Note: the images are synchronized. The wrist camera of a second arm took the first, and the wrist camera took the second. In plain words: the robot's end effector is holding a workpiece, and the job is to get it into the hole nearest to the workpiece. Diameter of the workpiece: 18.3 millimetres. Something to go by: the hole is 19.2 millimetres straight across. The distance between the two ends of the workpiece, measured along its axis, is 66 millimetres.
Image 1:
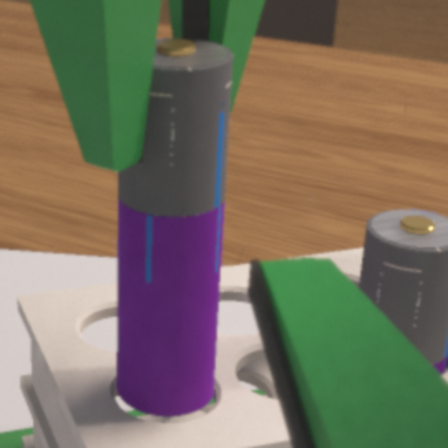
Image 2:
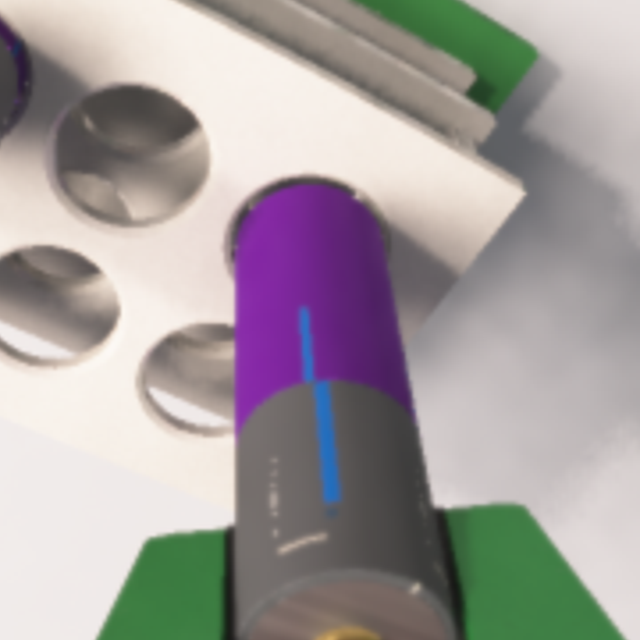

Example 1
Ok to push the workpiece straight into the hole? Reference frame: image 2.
Yes. It's lined up and straight, so slide it straight in.

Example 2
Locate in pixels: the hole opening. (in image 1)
(165,389)

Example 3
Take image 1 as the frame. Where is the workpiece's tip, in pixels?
(164,389)

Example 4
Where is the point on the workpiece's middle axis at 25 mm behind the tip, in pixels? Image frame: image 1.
(168,272)

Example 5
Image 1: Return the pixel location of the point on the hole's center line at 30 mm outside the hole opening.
(170,247)

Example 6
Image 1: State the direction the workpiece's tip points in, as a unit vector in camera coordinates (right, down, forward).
[0.01, 0.90, 0.43]

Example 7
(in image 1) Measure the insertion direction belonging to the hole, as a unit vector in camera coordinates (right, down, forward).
[0.01, 0.90, 0.43]

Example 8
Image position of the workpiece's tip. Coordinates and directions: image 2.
(309,248)

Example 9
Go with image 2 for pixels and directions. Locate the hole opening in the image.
(307,247)

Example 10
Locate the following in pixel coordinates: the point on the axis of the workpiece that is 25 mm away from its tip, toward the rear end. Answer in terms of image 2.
(320,365)

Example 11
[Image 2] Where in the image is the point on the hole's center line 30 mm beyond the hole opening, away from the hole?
(319,392)

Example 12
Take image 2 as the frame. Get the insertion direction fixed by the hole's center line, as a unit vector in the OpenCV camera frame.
[-0.07, -0.65, 0.76]

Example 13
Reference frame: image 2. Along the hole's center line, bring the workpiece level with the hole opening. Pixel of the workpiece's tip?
(309,247)

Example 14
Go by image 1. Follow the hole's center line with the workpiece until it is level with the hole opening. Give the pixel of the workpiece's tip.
(164,390)
